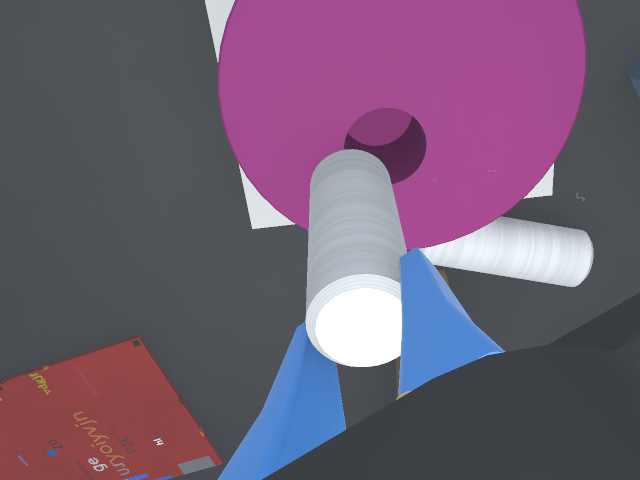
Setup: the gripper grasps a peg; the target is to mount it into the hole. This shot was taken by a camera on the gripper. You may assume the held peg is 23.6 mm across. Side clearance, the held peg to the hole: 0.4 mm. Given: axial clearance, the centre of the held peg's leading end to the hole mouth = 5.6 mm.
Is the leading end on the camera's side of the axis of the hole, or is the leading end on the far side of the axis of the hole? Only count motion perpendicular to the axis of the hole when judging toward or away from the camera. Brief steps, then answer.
Leading end at [350, 184], hole at [385, 147]
Gap along the axis ≈ 5.6 mm
Pushed straight in, it lands at [349, 176]
Its miss has a component of 22.1 px away from the camera
Scale that way ≈ 3.08 px/mm
Offset = 22.1 / 3.08 = 7.2 mm
Final answer: Far side
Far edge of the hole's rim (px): [390, 184]
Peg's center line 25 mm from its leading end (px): [354, 224]
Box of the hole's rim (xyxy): [344, 107, 426, 185]
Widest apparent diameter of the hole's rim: 83 px
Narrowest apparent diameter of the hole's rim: 76 px
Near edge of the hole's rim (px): [379, 108]
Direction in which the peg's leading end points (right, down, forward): [0.00, -0.49, 0.87]
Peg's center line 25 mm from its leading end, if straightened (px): [354, 224]
